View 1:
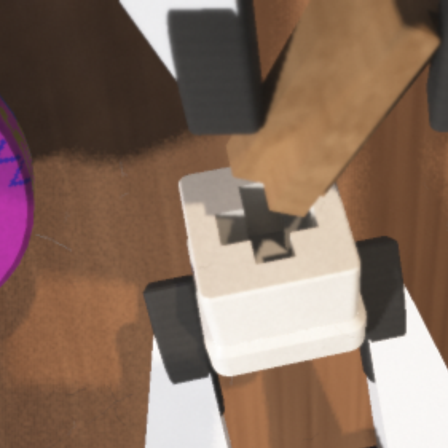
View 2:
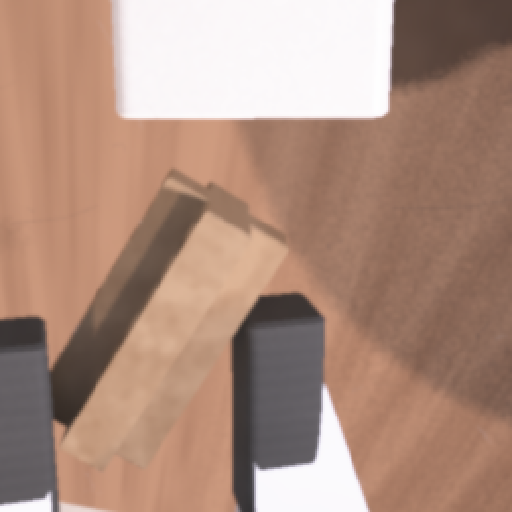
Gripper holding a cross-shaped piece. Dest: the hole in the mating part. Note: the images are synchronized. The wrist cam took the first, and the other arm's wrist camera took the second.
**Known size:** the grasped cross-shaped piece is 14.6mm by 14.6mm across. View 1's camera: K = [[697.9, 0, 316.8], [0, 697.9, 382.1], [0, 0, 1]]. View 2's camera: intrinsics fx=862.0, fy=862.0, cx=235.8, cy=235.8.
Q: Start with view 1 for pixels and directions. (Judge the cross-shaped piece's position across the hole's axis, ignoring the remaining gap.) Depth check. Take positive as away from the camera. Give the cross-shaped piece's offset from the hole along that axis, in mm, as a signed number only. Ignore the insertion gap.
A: -0.8
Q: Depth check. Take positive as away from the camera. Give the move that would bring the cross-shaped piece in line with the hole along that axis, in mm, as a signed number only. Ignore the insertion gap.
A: +0.8
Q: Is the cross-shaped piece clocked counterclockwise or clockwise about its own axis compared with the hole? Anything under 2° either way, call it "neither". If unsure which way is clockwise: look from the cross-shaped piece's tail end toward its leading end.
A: neither
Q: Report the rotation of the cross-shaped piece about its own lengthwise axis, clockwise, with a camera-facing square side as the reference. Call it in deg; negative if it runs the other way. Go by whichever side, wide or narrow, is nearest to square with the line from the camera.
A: -36
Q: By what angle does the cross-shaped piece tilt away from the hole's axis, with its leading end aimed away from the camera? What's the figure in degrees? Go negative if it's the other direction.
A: -2
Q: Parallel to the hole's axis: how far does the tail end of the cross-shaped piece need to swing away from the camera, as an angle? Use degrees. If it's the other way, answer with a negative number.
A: -2
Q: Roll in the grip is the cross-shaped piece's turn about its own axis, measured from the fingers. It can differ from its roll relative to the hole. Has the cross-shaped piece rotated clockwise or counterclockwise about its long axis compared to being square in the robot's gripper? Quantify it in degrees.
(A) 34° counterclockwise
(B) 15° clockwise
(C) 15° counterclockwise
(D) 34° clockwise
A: C
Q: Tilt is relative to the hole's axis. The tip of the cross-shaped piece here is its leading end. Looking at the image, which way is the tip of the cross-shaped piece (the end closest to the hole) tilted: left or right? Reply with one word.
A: left
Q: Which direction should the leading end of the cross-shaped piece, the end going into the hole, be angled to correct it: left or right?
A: right
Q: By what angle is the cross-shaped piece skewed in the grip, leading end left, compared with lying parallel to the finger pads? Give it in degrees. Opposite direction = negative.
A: +31
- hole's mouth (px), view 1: (266,220)
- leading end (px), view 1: (275,173)
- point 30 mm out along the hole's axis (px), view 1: (243,58)
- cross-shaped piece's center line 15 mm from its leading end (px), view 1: (330,92)
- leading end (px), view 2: (230,207)
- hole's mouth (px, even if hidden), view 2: (249,99)
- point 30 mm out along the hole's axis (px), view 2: (250,365)
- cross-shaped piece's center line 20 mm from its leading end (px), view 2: (136,356)
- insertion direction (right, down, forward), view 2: [-0.01, -0.96, -0.29]
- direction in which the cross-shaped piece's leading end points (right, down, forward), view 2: [0.52, -0.82, -0.22]
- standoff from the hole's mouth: 11.2 mm
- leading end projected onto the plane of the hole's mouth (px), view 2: (229,101)
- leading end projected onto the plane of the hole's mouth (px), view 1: (280,223)
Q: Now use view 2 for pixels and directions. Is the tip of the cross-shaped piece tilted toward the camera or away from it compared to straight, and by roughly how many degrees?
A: Away from the camera, 2°
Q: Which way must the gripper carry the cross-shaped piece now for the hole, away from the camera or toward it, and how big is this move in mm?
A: Away from the camera, 1.0 mm.
